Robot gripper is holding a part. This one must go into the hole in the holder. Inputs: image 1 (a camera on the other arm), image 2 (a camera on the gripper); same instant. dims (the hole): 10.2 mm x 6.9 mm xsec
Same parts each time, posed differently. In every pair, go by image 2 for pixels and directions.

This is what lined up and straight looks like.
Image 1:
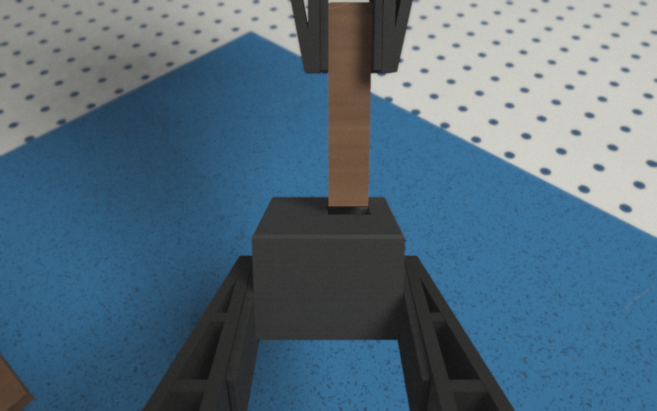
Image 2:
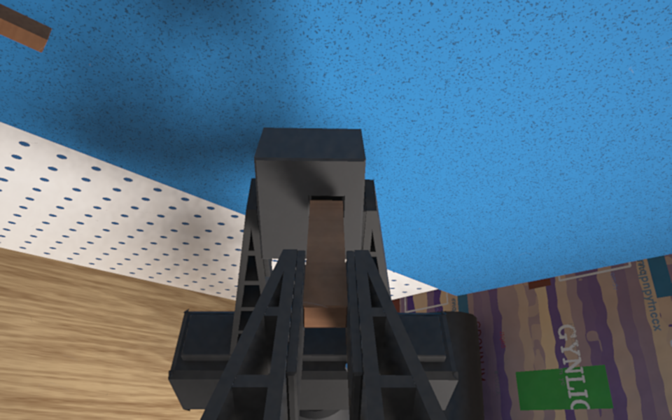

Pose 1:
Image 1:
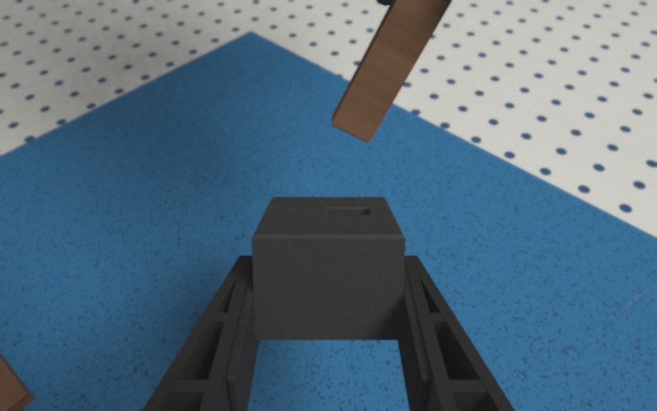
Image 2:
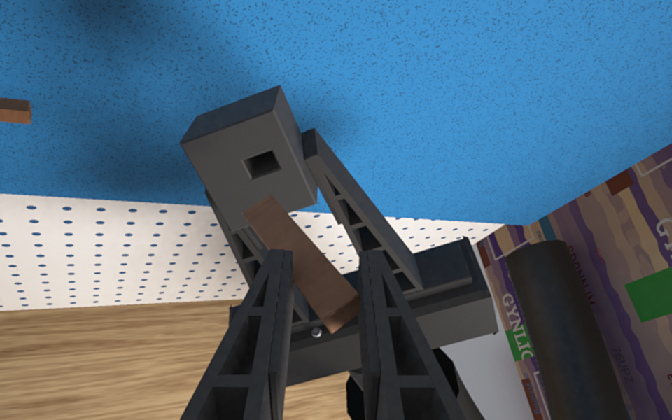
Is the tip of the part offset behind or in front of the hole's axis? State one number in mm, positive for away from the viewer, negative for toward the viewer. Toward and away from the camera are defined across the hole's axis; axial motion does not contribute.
+3.9
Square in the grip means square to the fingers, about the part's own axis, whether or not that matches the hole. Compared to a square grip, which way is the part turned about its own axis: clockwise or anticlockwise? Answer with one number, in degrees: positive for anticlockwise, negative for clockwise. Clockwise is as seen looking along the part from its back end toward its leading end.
+21
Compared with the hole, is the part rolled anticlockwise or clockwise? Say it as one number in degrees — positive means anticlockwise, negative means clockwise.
+1
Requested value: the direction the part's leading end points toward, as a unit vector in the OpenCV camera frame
[-0.52, -0.50, 0.69]
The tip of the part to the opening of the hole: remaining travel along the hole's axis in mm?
20.9 mm

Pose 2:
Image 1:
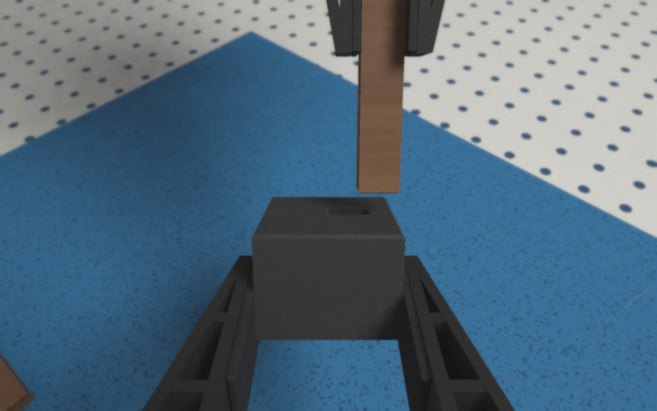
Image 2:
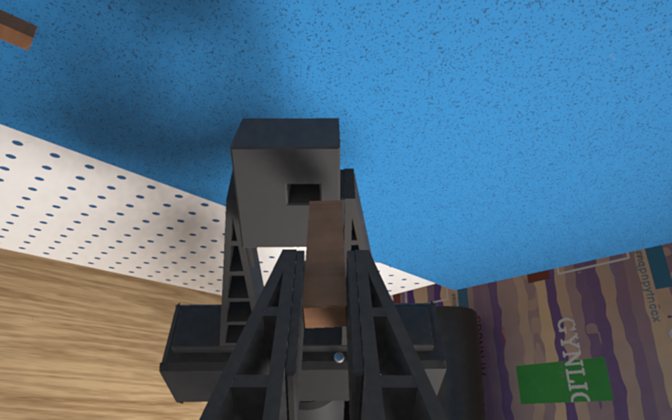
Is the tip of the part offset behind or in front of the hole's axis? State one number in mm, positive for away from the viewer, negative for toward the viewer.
+1.7
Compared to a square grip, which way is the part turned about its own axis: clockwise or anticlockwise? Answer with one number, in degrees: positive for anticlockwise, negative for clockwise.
+3
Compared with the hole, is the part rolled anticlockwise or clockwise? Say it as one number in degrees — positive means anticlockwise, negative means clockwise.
+2
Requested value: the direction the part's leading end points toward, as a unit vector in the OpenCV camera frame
[-0.01, -0.51, 0.86]
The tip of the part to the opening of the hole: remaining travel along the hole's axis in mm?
5.7 mm
